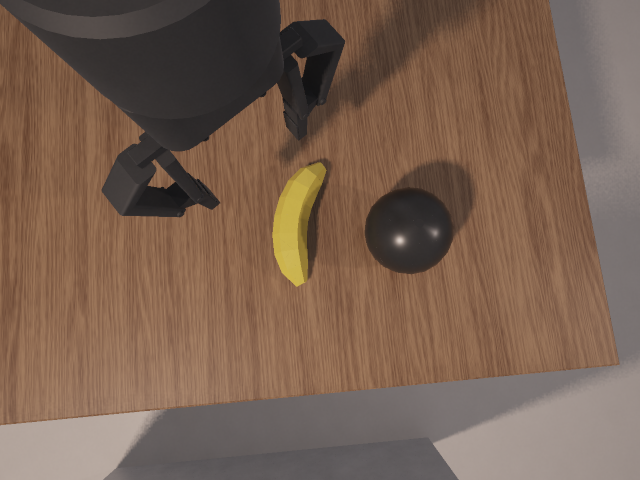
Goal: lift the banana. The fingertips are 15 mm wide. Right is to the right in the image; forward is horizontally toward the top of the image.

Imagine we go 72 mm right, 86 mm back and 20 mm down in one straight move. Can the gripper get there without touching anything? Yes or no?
No
